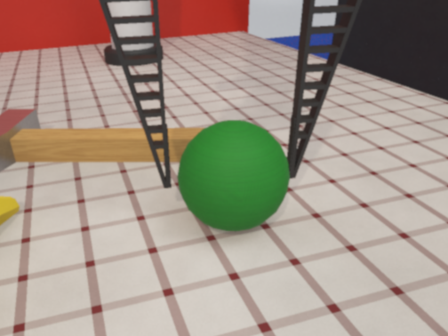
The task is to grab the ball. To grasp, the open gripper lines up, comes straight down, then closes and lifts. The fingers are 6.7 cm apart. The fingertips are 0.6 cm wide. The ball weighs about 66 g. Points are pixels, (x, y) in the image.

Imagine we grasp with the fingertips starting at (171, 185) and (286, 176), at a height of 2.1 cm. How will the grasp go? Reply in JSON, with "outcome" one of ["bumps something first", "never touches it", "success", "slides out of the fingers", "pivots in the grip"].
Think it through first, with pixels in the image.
Way in: clear.
The fingers overlap it by 3.7 cm from their tips.
Width at the pads: 5.7 cm
Once gripped, the pads press on it about 10° from head-on.
Weight: about 66 g
Center of mass: (232, 176), 1.0 cm horizontally from the middle of where it's gripped
The pads can hold that.
Answer: {"outcome": "success"}
